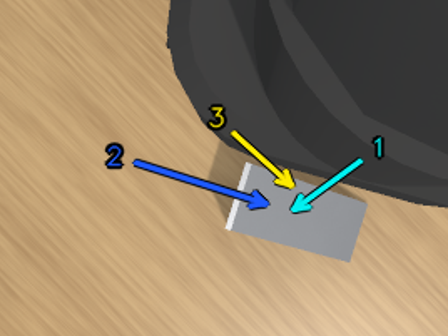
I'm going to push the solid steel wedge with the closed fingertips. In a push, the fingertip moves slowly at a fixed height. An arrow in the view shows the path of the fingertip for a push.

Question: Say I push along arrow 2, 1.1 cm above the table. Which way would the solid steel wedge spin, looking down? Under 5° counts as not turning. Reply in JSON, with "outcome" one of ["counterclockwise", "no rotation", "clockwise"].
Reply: {"outcome": "no rotation"}
